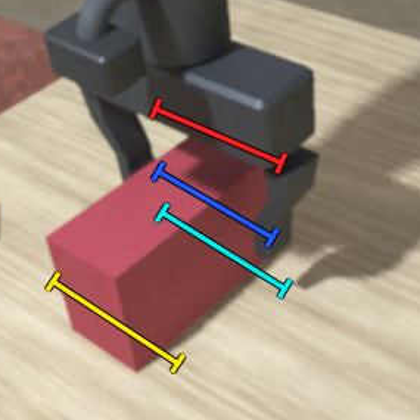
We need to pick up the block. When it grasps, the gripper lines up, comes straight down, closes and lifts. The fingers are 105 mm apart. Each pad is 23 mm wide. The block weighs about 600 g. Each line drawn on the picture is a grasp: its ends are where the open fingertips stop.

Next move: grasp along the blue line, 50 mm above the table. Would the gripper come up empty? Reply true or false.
false
